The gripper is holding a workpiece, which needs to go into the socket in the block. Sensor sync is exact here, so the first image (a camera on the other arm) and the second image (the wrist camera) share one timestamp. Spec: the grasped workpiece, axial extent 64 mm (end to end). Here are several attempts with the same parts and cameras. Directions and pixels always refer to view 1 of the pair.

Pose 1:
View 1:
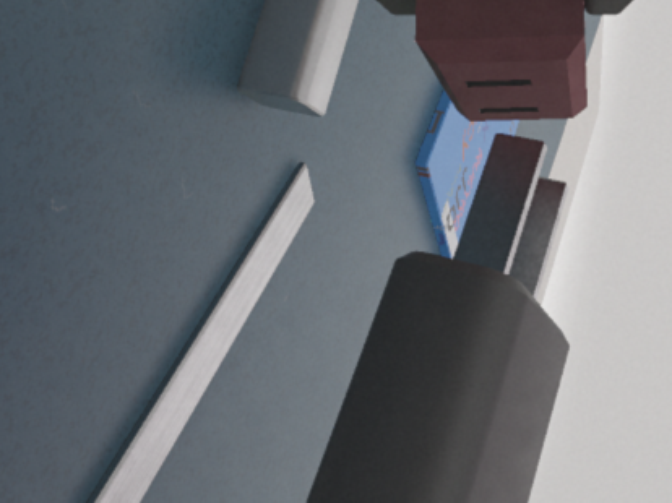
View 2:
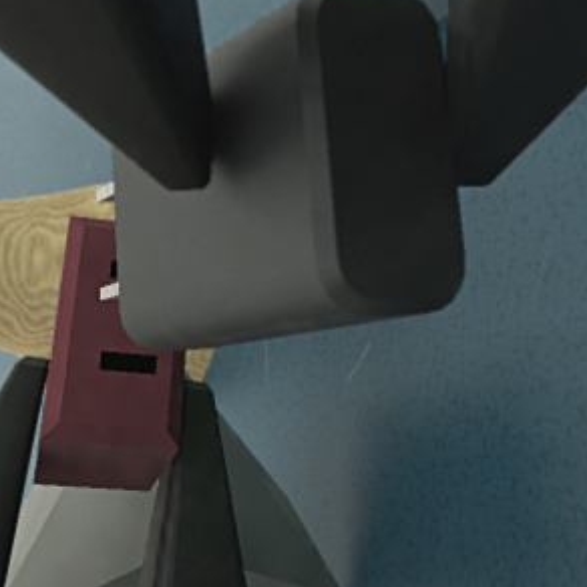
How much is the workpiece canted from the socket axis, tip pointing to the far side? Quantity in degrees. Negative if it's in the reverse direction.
9
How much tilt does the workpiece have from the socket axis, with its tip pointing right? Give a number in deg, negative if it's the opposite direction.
18
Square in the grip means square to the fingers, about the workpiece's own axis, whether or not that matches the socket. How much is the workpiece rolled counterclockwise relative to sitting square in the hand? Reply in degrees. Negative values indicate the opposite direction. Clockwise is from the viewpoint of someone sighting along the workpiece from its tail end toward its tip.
5
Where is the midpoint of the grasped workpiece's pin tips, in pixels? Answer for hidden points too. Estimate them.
(534, 159)
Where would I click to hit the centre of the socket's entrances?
(504, 97)

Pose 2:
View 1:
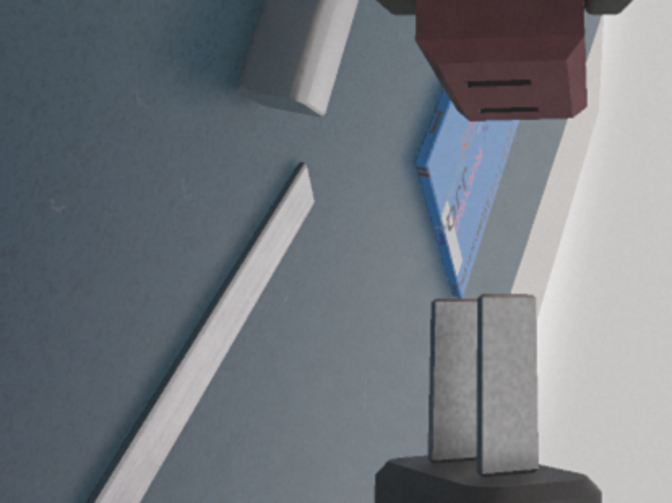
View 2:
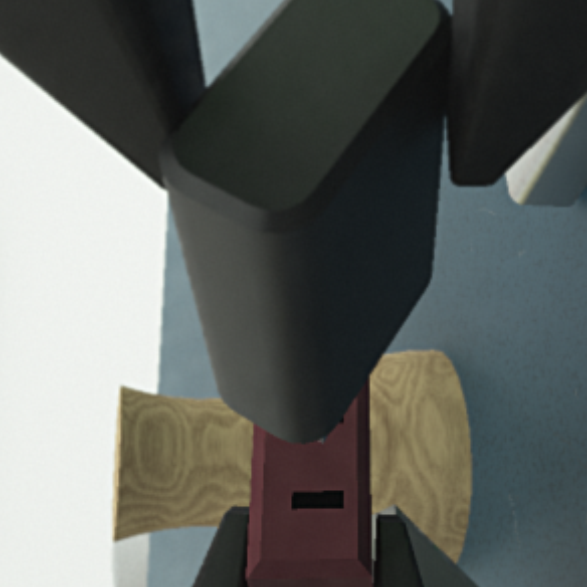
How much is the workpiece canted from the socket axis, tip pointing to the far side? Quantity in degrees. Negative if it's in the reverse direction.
-1
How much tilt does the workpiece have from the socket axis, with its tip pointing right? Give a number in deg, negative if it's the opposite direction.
0
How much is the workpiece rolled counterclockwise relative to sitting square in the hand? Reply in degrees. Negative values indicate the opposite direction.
-32
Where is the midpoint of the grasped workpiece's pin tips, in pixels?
(481, 296)
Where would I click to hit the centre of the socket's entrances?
(504, 97)

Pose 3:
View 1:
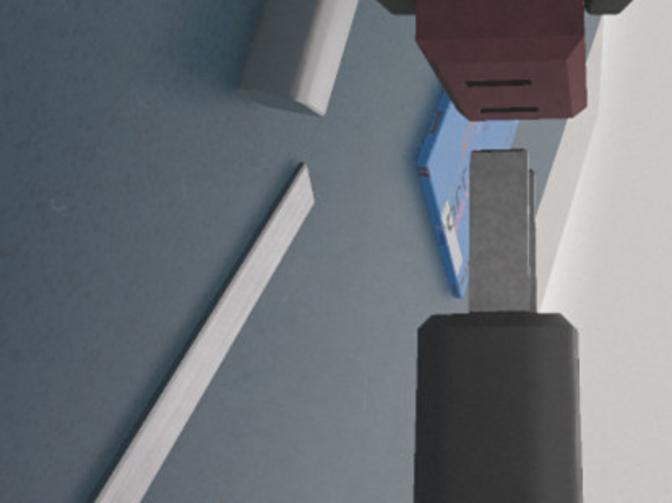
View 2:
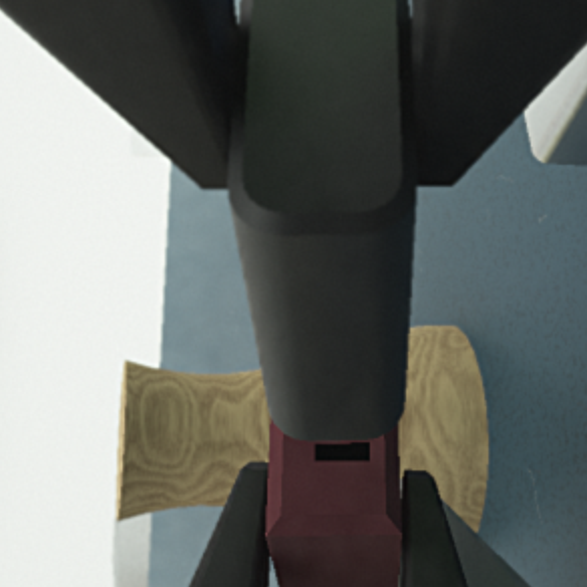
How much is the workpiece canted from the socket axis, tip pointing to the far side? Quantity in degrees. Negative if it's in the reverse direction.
0
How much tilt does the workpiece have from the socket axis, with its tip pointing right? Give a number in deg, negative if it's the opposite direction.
0
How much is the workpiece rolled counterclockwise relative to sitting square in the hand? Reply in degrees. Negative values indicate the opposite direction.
0
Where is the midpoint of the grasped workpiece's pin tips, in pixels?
(504, 160)
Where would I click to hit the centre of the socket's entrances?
(504, 97)

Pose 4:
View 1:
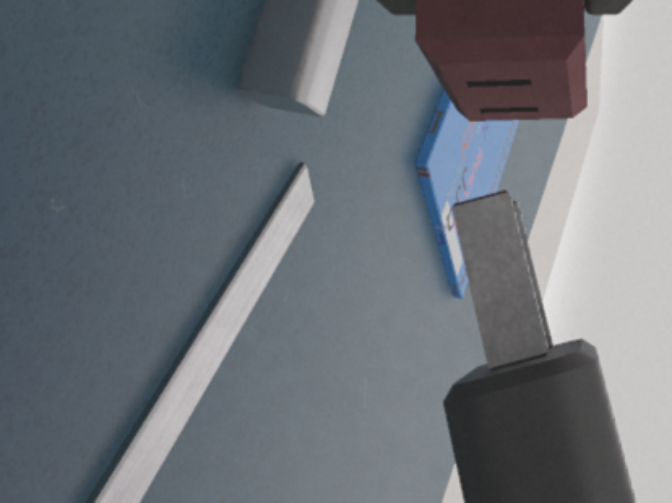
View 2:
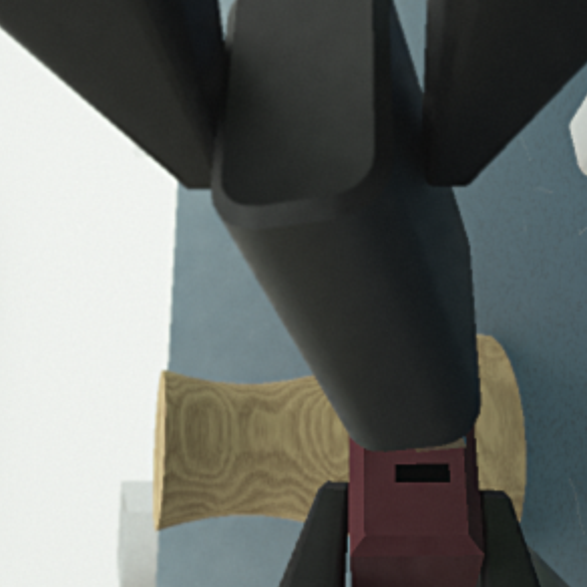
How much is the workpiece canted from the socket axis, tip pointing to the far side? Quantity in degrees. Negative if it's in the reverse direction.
-2
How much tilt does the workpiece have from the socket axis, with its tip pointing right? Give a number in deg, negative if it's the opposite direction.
-14
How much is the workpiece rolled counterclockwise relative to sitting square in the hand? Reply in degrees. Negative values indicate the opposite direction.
0
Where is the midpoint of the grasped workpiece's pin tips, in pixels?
(486, 201)
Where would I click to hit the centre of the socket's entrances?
(504, 97)
